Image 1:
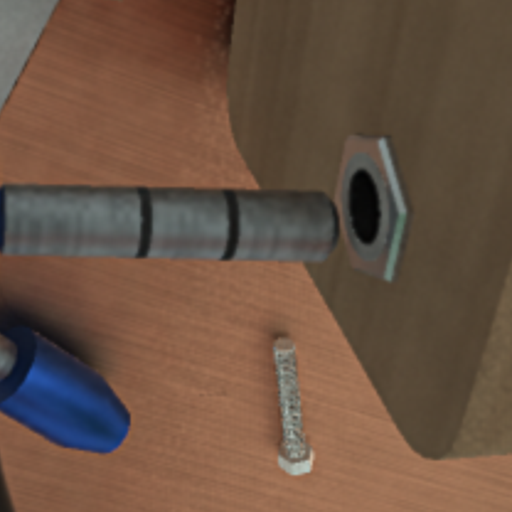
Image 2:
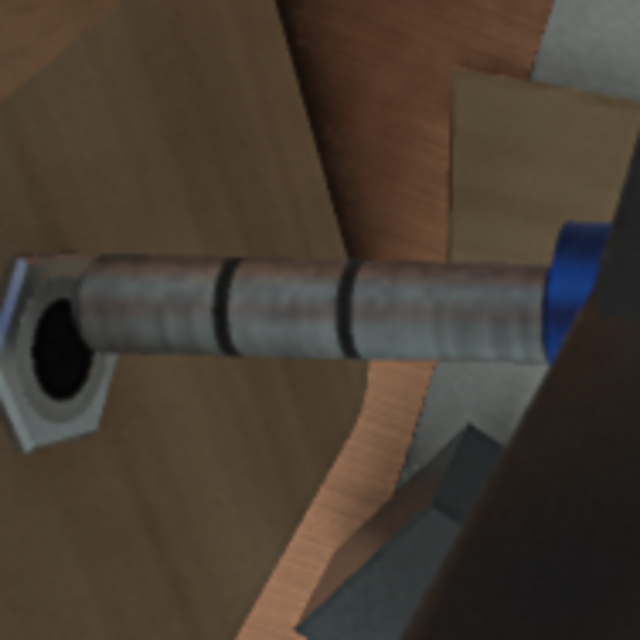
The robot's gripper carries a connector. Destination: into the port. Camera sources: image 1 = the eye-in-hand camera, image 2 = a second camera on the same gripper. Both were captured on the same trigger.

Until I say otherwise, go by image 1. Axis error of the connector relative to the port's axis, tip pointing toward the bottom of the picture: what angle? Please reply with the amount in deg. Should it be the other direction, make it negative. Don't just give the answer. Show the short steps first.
Tip at (330, 226)
20 mm back along its center line: (104, 221)
If it were straight, that would be at (106, 243)
The difference has a component of 21.6 px toward the top of the picture
At about 11.38 px/mm, that's 21.6 / 11.38 = 1.9 mm
Its rear end leans asin(1.9 / 20) = 5° that way, so its tip points toward the bottom of the picture
Answer: 5
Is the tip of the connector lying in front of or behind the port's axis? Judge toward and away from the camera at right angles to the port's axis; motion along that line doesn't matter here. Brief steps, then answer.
Image 1: tip at (330, 226), port at (364, 206)
Image 2: tip at (89, 303), port at (63, 349)
Let g be the gap along the axis, d the offset away from image 1's camera, and s the offset downward in image 1
s ≈ 1.5 mm
In image 1 it looks 2.9 mm out along the axis: 0.92 g + 0.39 d = 2.9
In image 2 it looks -2.9 mm across the axis (down is positive): -0.96 d - 0.29 s = -2.9
Solving: g = 2.1 mm, d = 2.6 mm
Answer: behind
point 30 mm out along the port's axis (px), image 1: (18, 231)
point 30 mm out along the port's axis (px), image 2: (525, 351)
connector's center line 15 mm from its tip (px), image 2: (328, 308)
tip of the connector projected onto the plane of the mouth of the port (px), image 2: (57, 303)
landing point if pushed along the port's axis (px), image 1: (353, 225)
